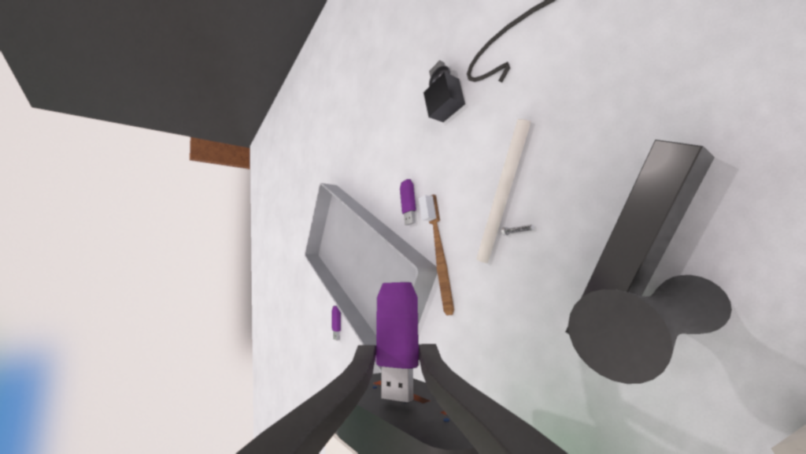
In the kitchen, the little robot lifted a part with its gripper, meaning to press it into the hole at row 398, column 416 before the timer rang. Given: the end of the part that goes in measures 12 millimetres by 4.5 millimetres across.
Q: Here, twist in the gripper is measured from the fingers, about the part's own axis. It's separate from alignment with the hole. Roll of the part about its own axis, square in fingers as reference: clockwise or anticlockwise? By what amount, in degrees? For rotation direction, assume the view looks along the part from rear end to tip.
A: clockwise, 29°

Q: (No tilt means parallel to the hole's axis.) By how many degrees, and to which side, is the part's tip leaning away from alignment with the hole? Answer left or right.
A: 3 degrees, left

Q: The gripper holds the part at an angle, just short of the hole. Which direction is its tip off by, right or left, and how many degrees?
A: Left, 3 degrees

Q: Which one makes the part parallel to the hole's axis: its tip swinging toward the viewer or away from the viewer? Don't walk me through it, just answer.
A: away

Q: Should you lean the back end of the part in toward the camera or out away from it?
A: toward

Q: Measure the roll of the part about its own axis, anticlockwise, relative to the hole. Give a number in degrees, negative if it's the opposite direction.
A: 25

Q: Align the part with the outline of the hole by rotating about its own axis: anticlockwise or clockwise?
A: clockwise

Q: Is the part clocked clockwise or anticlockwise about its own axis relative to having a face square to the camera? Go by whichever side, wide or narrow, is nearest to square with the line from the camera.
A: clockwise

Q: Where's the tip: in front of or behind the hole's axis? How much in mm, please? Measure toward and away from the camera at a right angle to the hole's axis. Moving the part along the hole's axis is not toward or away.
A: in front, 4.4 mm
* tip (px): [397, 399]
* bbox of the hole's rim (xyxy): [401, 392, 431, 404]
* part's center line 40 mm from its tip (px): [396, 293]
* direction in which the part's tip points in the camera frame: [0.01, 0.97, -0.22]
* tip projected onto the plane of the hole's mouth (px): [397, 403]
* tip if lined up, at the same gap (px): [415, 393]
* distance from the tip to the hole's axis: 8.6 mm
